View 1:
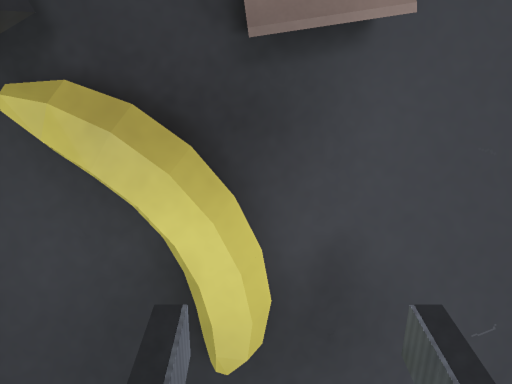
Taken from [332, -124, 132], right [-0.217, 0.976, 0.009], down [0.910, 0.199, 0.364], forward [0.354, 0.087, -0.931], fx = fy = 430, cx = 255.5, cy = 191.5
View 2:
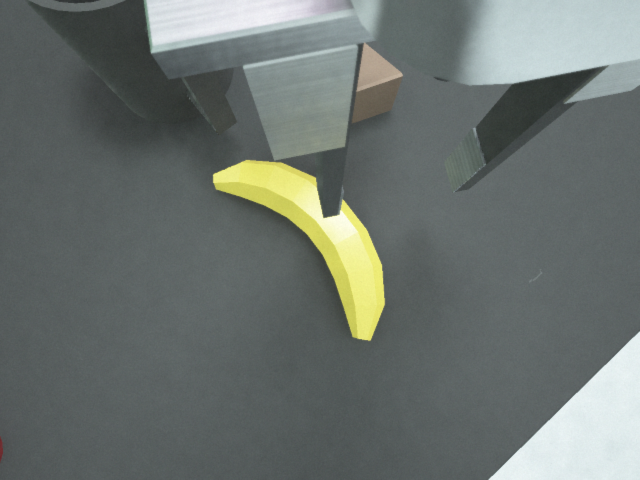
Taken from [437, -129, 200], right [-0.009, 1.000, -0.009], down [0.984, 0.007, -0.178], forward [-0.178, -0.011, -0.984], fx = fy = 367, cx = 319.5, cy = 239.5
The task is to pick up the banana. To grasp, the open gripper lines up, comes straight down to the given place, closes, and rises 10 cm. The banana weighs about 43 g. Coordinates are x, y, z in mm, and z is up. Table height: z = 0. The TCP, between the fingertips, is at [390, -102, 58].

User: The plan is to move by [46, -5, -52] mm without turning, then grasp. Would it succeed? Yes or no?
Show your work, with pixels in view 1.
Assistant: Open fingertips: [175, 334] and [302, 334]
Their height above the table: 6 mm
Way in: clear.
The fingers overlap it by 14 mm from their tips.
Width at the pads: 22 mm
Once gripped, the pads press on it about 10° from head-on.
Weight: about 43 g
Center of mass: [180, 226], 48 mm horizontally from the middle of where it's gripped
The pads can hold that.
Answer: Yes
